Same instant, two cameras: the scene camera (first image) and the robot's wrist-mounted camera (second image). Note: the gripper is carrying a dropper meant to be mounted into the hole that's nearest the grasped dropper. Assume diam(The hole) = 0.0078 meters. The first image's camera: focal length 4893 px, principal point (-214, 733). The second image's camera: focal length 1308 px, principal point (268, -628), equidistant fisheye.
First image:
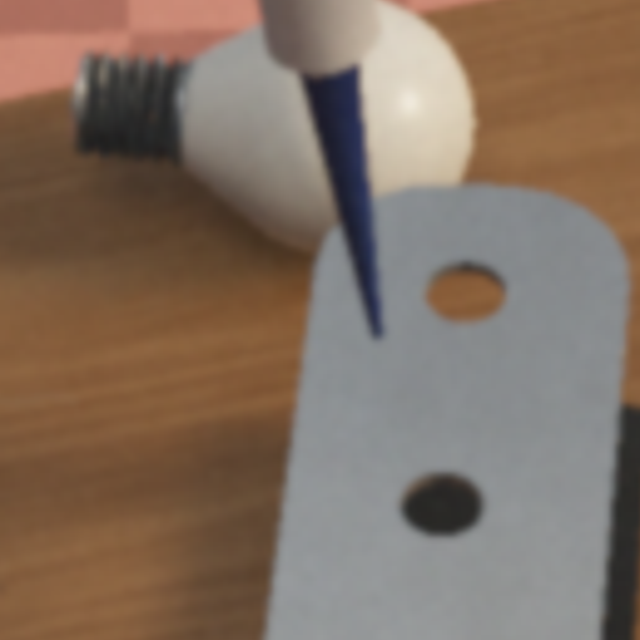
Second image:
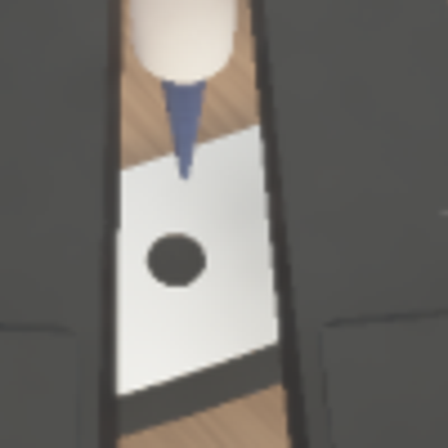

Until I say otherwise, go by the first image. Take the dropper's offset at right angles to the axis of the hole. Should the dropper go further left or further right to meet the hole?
right
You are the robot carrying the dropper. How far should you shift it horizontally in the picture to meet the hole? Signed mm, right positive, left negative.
+6.0 mm
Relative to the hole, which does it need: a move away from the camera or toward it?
toward
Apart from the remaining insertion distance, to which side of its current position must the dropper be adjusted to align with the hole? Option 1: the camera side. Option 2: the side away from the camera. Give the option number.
1
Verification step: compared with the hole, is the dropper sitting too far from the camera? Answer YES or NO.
YES
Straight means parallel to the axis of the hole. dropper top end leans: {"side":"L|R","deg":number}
{"side":"L","deg":7}
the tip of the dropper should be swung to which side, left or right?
left
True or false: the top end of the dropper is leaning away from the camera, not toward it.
True
